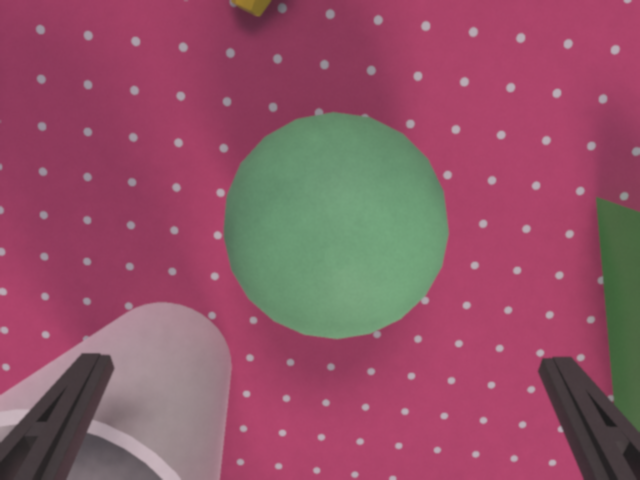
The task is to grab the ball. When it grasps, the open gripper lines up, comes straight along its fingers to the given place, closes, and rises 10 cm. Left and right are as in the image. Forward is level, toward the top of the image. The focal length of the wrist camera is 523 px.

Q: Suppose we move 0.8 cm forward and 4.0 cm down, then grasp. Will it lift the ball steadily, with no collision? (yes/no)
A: no

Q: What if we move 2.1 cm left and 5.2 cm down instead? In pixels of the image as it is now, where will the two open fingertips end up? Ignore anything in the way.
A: (111, 276) and (397, 278)

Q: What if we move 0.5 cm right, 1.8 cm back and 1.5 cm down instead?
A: (167, 400) and (526, 403)

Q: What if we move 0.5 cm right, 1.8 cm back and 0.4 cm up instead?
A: (138, 449) and (559, 453)

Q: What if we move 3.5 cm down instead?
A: (166, 297) and (487, 299)

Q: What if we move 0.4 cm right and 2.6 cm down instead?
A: (169, 311) and (512, 313)

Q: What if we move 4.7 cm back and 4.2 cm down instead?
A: (184, 437) and (467, 439)

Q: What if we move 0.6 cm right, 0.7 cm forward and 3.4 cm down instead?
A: (186, 273) and (514, 275)

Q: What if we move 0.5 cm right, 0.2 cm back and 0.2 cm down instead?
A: (141, 361) and (556, 364)
